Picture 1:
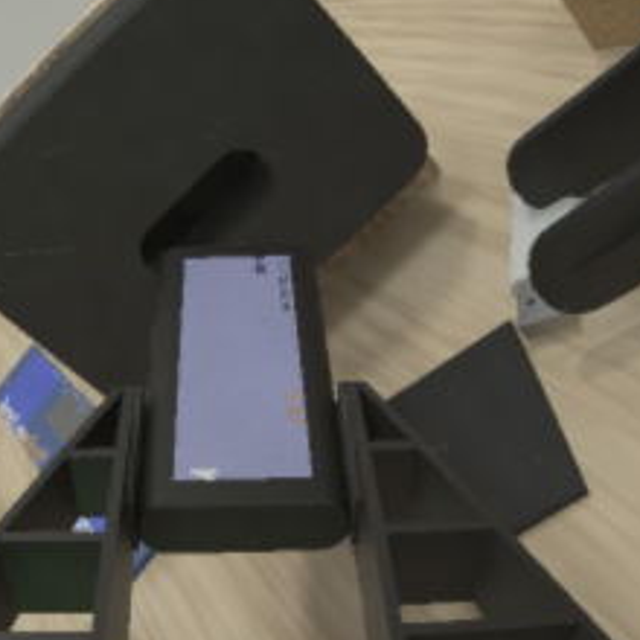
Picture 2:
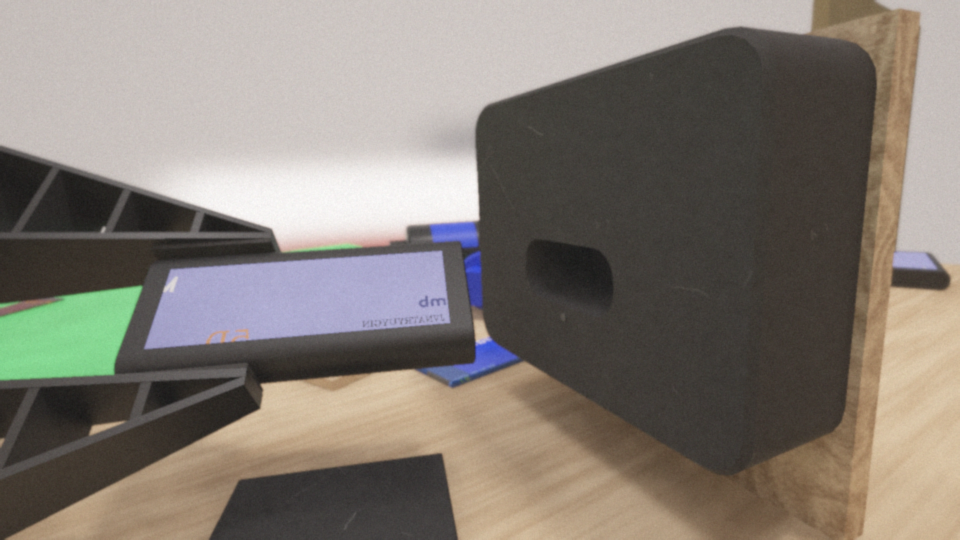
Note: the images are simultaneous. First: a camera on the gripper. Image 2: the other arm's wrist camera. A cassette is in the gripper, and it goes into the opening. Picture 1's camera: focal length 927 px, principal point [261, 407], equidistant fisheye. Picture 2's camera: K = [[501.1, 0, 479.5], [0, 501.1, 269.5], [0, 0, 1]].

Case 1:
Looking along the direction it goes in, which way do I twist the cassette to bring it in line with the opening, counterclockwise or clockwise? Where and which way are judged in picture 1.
Twist it 39.6° counterclockwise.
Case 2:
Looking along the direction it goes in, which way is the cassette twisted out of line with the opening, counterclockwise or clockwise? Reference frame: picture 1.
It's twisted 39.6° clockwise out of line.
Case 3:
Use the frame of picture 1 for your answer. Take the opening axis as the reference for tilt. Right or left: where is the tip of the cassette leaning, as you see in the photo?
right
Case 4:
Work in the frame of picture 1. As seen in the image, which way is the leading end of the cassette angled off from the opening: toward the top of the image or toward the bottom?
top
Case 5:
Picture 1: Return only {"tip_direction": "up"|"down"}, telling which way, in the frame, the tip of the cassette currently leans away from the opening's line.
{"tip_direction": "up"}
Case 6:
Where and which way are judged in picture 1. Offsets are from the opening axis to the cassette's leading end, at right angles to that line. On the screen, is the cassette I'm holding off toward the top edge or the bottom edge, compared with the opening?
bottom
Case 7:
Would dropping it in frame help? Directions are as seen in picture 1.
No
